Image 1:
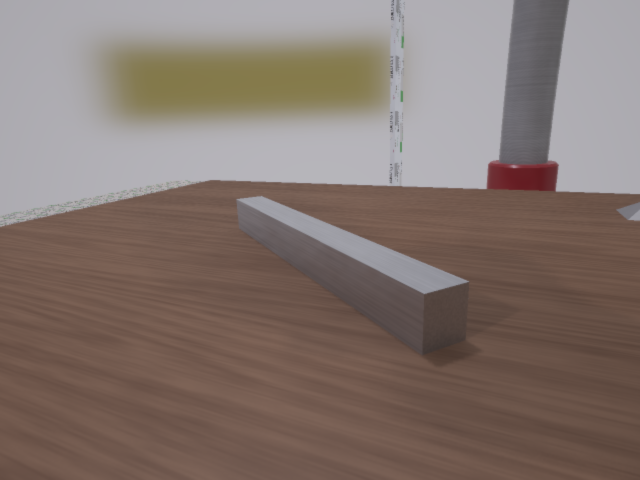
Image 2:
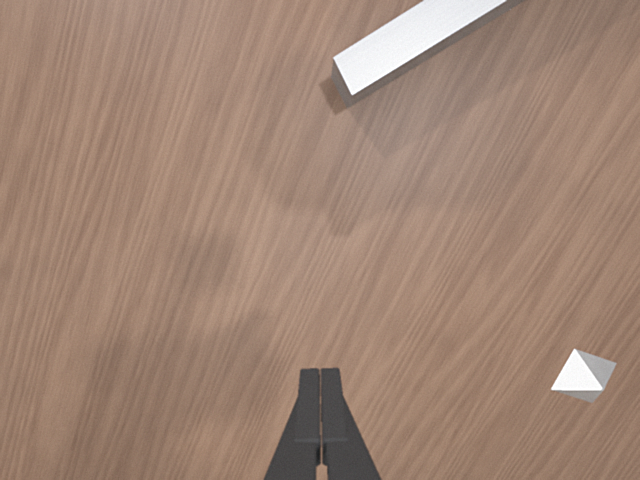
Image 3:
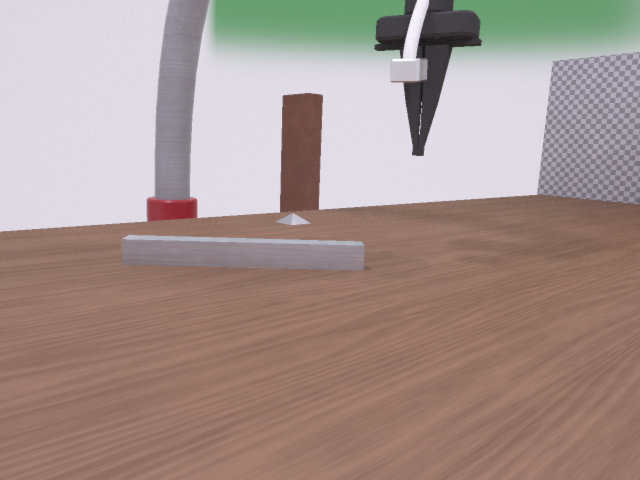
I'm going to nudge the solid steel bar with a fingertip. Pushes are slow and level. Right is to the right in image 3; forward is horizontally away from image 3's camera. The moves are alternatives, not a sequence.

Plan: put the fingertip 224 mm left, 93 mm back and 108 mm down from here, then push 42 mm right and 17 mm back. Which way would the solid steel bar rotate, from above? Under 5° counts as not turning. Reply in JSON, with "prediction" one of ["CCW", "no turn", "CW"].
{"prediction": "no turn"}

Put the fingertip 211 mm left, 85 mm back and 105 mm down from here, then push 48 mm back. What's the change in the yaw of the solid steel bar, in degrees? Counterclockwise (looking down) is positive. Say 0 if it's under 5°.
17

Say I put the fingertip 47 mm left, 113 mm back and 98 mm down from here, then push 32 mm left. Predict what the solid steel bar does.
It slides along with almost no turn.

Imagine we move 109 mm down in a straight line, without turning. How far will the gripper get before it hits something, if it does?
All the way

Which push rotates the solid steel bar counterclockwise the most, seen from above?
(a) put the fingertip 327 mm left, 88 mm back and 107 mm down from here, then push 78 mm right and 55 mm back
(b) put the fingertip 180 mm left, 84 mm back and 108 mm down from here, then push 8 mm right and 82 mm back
(a)
